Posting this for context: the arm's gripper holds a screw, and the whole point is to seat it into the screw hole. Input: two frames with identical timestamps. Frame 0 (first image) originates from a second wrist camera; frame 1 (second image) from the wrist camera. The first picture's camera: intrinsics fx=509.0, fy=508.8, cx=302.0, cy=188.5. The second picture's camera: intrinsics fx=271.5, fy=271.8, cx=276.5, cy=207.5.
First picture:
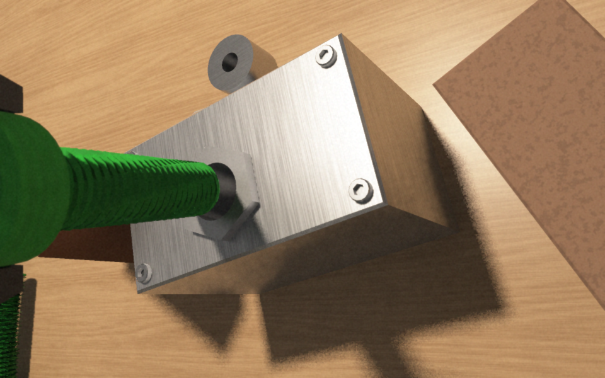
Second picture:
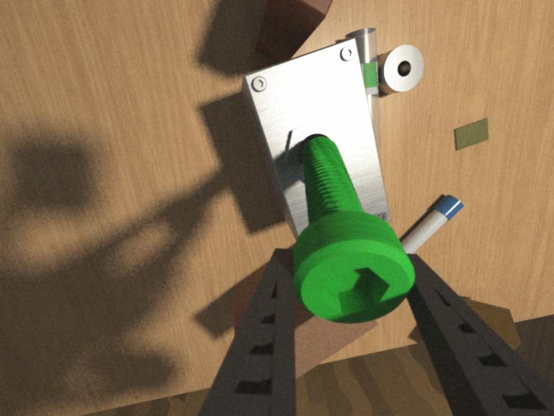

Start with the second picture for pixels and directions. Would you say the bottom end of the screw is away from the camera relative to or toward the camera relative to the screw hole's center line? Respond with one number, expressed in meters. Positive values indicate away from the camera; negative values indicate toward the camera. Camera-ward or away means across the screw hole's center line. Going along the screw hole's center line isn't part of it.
-0.001

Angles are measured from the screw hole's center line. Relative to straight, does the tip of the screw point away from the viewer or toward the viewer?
away

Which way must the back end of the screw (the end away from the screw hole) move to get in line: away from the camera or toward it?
Away from the camera

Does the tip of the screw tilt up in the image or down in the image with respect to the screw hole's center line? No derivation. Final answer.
up

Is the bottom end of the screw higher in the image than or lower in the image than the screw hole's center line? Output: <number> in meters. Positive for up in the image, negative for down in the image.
0.000
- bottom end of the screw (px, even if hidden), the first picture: (195,189)
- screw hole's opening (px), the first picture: (213,191)
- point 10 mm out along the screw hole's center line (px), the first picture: (189,185)
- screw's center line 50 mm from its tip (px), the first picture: (68,189)
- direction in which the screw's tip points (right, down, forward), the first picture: [0.28, 0.00, 0.96]
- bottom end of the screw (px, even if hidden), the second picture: (320,153)
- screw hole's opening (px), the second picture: (316,152)
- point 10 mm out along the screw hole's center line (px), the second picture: (323,155)
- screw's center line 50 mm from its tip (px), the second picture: (336,220)
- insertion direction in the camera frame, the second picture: [-0.14, -0.30, 0.94]
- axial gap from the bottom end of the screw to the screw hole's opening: 0.007 m
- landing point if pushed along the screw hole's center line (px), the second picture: (315,151)
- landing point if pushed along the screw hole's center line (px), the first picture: (211,192)

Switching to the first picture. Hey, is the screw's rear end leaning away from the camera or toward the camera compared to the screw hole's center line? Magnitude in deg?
toward, 17 deg

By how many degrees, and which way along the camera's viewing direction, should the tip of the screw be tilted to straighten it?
17° toward the camera
